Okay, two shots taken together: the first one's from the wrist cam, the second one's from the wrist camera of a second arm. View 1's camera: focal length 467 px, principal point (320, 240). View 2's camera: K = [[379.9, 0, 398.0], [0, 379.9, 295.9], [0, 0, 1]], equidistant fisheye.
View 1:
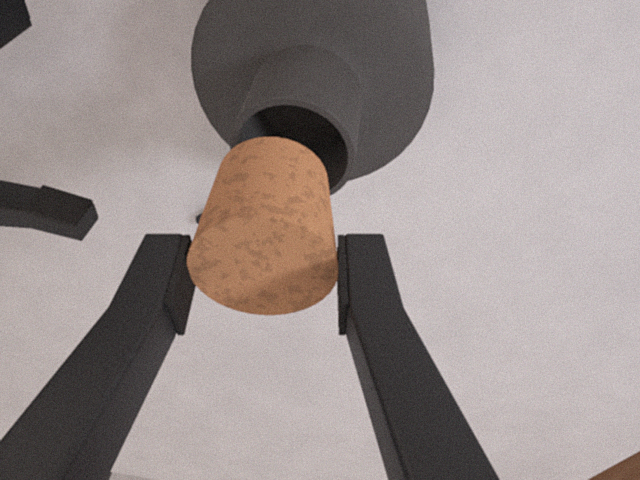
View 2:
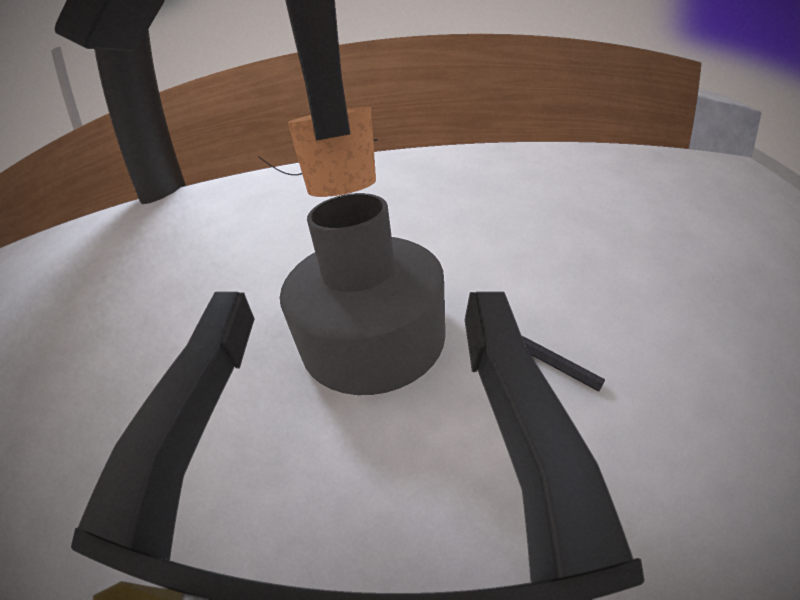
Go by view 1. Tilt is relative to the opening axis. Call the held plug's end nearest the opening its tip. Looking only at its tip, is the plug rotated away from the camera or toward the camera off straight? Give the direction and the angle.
Away from the camera, 2°

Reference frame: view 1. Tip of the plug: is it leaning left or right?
Left.

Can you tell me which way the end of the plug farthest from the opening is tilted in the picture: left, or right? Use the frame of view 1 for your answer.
Right

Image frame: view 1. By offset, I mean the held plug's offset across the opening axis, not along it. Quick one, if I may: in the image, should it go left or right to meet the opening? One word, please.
right

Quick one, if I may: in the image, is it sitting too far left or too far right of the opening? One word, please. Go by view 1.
left
